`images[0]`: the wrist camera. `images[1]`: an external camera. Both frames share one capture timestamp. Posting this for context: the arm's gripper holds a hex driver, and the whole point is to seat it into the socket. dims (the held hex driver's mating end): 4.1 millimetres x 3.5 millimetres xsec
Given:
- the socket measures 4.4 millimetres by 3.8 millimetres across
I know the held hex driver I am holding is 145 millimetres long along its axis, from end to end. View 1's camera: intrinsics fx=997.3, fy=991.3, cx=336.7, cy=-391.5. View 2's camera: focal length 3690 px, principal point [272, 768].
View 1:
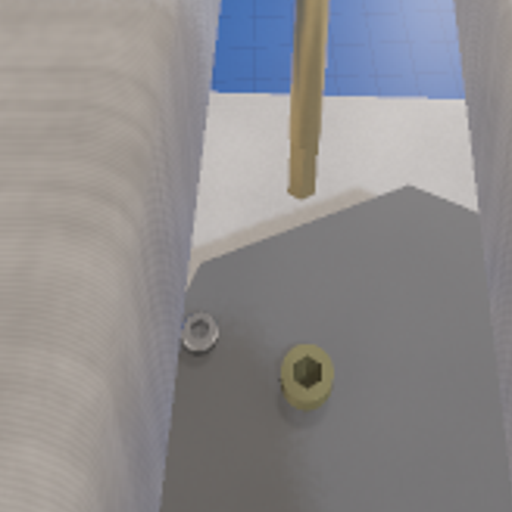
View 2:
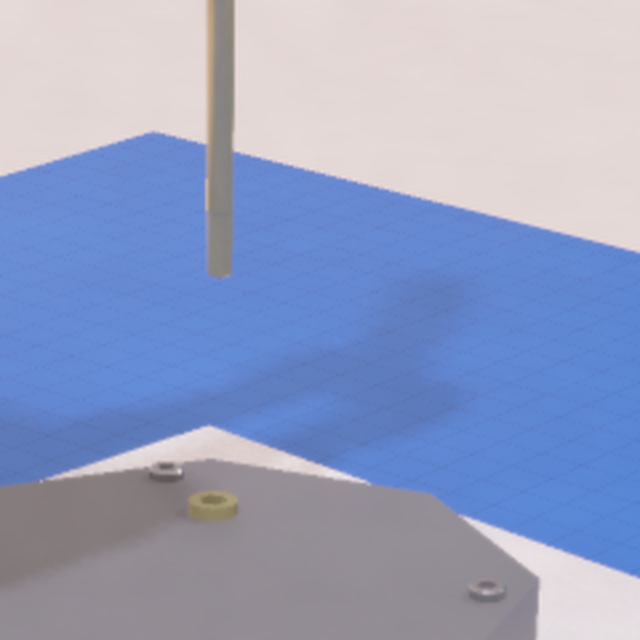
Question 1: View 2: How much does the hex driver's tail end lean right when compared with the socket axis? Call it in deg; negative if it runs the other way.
-1
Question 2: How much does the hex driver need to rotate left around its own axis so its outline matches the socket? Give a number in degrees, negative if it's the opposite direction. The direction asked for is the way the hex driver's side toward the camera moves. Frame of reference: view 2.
-1
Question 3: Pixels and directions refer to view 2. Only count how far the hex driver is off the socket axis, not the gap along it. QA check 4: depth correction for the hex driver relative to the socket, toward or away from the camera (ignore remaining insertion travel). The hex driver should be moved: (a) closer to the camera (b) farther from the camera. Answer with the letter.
a
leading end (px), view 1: [301, 187]
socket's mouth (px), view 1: [307, 372]
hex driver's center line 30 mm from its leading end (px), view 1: [311, 17]
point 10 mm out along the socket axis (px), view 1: [311, 328]
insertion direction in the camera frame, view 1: [-0.07, 0.91, 0.40]
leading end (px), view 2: [219, 275]
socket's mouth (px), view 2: [212, 499]
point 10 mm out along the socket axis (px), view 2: [213, 437]
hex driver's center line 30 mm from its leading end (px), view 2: [220, 76]
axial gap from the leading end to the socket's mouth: 34.2 mm
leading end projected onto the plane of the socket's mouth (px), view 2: [216, 489]
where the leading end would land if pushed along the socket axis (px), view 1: [289, 346]
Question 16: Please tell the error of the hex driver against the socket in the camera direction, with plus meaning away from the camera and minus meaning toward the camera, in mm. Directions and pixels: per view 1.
+3.1 mm
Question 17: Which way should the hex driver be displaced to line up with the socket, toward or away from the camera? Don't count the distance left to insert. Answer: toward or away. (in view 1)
toward
